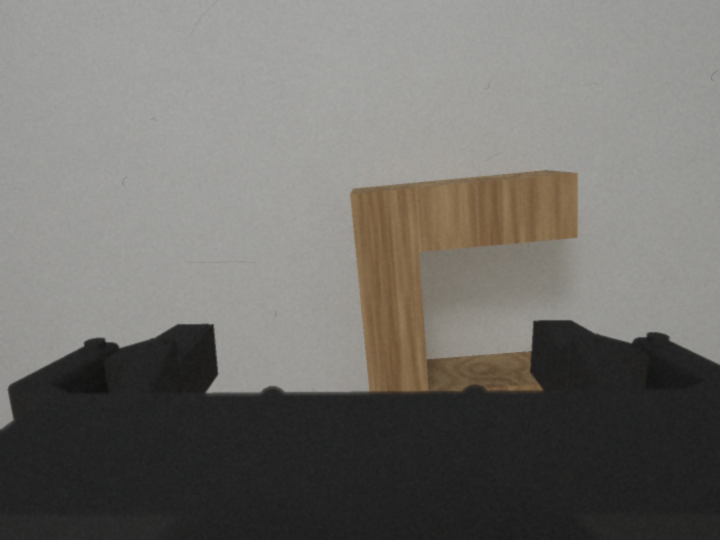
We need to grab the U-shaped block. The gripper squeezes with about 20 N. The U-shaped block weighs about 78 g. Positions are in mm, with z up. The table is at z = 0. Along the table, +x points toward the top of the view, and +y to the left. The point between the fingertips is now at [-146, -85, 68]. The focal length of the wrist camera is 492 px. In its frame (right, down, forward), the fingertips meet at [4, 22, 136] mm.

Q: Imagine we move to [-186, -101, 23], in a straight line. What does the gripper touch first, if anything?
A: The U-shaped block

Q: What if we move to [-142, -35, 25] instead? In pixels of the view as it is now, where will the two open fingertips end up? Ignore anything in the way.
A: [116, 292] and [354, 289]

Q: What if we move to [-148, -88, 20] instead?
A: [262, 304] and [497, 301]

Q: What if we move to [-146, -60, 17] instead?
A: [192, 297] and [421, 294]

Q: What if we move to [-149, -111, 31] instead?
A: [321, 317] and [571, 315]
